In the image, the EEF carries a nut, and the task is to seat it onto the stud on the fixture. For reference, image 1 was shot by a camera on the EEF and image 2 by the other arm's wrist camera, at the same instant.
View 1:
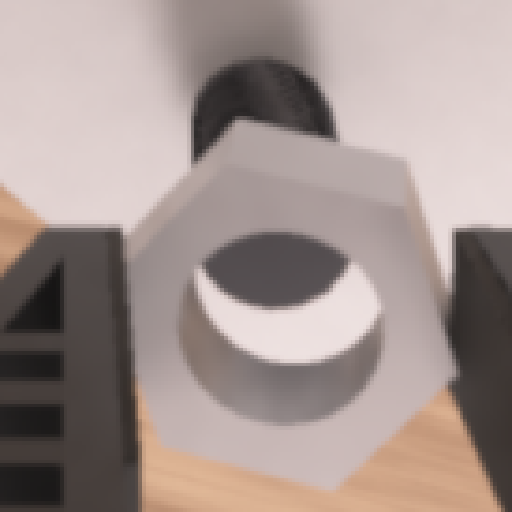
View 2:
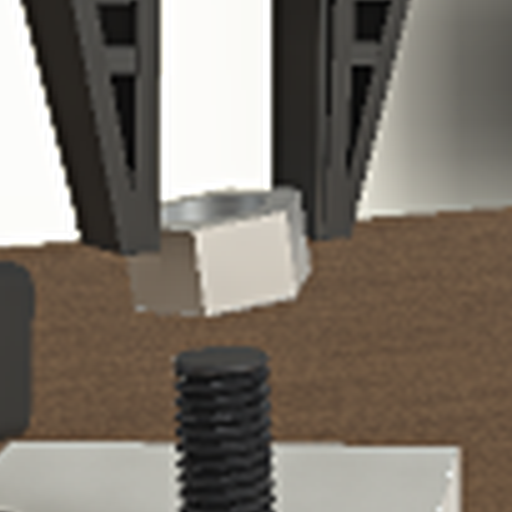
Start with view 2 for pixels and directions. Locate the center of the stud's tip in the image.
[220, 356]

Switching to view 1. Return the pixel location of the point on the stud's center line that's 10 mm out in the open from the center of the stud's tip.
[280, 284]

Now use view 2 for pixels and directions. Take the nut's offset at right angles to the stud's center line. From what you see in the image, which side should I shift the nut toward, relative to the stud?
The left

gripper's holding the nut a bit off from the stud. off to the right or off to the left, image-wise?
to the right

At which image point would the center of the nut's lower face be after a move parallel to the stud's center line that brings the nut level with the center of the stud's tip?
[226, 355]

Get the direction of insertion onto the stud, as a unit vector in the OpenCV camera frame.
[0.04, 0.98, 0.18]

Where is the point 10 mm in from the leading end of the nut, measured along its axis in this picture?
[212, 209]

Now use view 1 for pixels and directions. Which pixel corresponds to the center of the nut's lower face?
[290, 272]

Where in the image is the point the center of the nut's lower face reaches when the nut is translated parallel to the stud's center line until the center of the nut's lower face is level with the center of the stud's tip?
[285, 234]

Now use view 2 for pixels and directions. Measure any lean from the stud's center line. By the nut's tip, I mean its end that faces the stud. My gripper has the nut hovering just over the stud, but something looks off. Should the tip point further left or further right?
Further left.

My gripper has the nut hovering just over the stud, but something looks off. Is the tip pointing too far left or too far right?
Too far right.

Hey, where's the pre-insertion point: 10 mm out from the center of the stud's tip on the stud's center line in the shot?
[217, 273]

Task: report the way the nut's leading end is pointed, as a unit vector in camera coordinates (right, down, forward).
[0.13, 0.96, 0.23]

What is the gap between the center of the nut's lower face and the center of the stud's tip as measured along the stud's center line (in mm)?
7.7 mm

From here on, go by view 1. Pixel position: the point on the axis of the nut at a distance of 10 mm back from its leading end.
[280, 328]

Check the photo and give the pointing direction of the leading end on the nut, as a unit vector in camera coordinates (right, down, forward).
[0.17, -0.21, 0.96]

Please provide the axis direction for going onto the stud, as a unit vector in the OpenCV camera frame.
[0.06, -0.21, 0.98]

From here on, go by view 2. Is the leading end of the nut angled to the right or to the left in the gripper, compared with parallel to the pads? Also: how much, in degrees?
right, 9°

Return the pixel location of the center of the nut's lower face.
[223, 291]

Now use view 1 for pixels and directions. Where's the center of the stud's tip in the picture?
[274, 234]

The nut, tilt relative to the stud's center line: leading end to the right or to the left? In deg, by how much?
right, 6°

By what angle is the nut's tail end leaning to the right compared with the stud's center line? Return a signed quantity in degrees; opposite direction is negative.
-6
